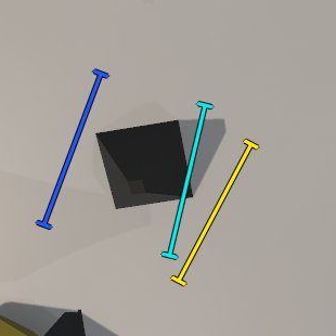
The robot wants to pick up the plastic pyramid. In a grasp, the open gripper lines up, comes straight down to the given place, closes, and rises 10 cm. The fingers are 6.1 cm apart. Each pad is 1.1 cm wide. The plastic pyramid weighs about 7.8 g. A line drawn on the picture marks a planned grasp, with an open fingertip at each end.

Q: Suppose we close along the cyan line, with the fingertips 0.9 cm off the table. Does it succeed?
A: No.
